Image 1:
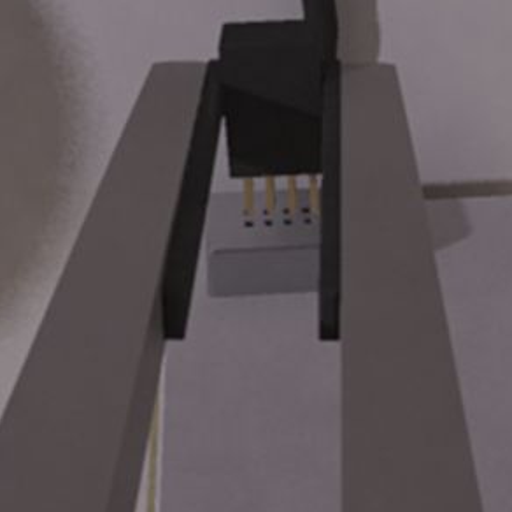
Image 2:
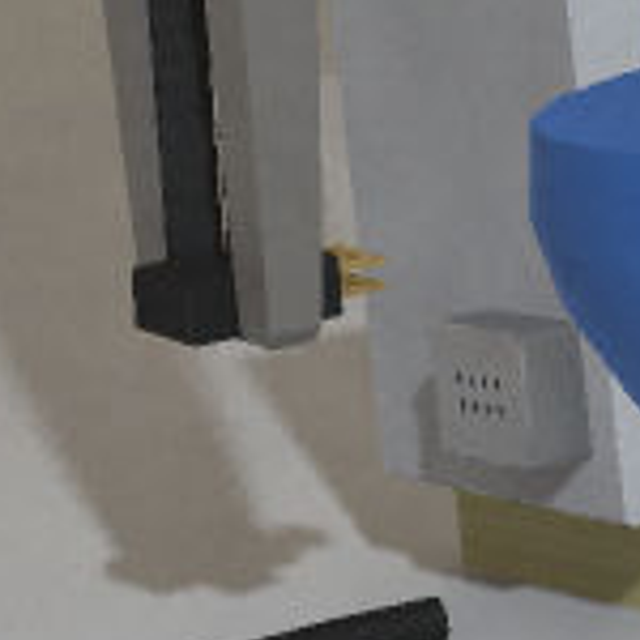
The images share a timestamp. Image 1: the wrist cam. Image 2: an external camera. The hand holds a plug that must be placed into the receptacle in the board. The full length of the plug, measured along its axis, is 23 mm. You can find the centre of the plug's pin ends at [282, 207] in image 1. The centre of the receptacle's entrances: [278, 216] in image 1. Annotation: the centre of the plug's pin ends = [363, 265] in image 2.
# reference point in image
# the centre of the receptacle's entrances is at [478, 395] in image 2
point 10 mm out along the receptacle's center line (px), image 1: [277, 149]
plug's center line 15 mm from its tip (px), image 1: [274, 93]
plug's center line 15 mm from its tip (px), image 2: [231, 292]
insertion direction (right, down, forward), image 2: [0.83, -0.12, 0.54]
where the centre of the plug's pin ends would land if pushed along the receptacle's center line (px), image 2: [462, 246]
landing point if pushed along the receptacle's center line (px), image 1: [283, 288]
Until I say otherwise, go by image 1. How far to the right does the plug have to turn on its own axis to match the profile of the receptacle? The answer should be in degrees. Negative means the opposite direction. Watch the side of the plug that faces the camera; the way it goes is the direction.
6
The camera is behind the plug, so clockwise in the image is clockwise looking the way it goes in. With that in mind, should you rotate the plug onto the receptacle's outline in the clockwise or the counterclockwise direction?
Rotate it in the counterclockwise direction.
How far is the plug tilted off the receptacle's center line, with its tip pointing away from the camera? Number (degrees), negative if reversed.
0
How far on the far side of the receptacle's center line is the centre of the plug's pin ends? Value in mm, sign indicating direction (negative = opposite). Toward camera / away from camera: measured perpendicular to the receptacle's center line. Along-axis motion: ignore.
-15.2
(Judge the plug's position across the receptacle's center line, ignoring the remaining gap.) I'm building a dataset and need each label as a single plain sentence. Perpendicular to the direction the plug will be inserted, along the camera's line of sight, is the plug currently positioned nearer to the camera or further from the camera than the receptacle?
It is positioned nearer to the camera.
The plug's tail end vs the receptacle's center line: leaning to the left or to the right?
left
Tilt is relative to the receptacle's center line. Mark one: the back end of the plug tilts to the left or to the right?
left
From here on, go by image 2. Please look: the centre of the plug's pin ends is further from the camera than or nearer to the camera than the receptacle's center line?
nearer
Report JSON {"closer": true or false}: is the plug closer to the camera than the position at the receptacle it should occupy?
{"closer": true}
